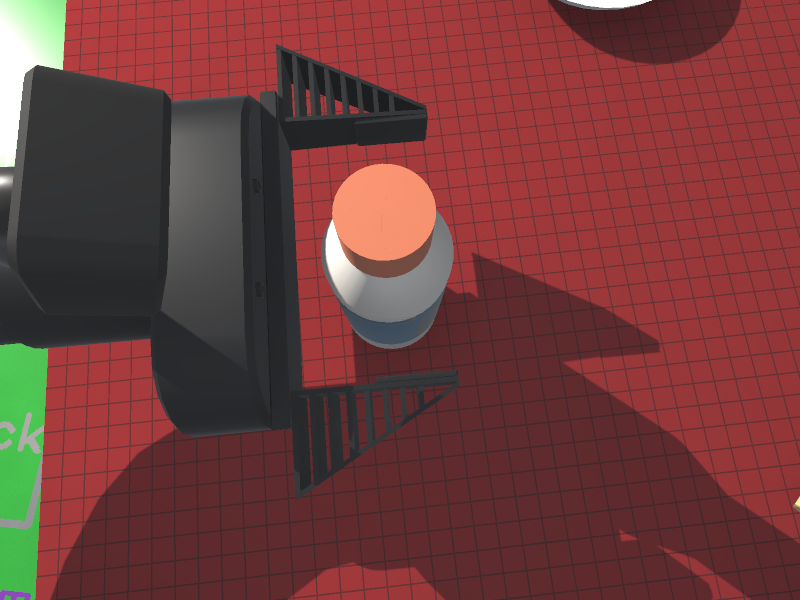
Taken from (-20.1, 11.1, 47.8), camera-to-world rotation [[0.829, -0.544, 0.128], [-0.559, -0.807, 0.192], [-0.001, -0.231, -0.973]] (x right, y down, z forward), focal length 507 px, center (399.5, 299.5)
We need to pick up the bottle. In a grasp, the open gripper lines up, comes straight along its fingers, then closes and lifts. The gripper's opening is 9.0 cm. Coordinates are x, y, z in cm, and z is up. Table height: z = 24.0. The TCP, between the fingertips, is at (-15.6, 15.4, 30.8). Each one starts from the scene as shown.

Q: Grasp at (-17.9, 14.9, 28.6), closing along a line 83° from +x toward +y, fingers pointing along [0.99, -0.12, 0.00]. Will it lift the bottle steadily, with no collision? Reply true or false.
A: true

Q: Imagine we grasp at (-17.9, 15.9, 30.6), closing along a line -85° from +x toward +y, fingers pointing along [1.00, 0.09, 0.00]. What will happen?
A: It's held firmly, and lifts cleanly.

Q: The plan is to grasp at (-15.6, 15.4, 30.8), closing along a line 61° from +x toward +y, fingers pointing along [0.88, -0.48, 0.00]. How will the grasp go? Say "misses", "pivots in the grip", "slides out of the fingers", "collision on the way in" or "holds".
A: holds

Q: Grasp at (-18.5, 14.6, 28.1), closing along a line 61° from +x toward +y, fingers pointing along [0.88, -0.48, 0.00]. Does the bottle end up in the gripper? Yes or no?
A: Yes

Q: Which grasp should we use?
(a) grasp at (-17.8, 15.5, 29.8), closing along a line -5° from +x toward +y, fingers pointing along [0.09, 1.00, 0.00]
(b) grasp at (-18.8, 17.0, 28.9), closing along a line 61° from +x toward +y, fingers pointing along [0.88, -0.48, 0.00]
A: (a)

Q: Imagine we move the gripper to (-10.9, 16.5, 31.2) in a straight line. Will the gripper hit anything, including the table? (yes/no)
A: yes
